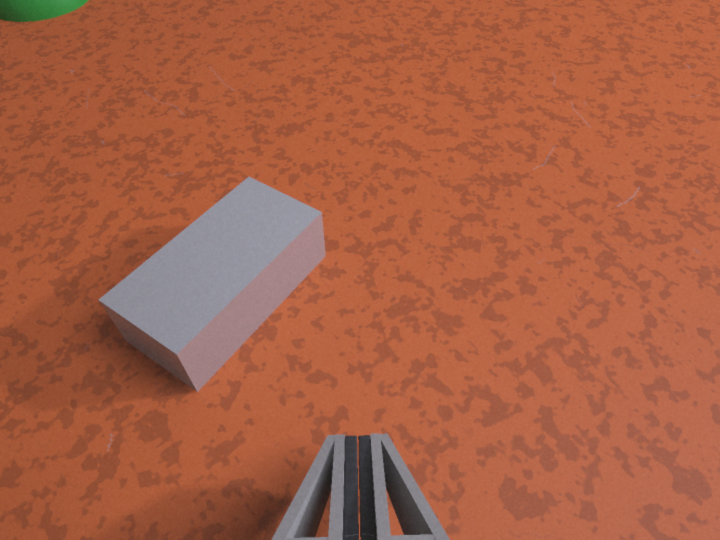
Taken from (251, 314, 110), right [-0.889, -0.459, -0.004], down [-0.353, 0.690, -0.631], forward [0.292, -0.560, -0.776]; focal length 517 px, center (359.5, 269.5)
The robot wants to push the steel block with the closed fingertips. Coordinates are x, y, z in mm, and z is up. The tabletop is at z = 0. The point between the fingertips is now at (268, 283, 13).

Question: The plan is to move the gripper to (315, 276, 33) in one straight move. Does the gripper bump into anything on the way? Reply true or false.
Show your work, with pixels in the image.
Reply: Path of the gripper's tip: (357, 451) to (158, 268)
Height above the table: 13 mm to 33 mm
Nothing is in the way.
Answer: false

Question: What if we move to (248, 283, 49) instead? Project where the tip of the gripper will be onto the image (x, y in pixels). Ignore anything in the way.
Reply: (500, 420)

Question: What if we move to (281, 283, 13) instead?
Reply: (300, 422)
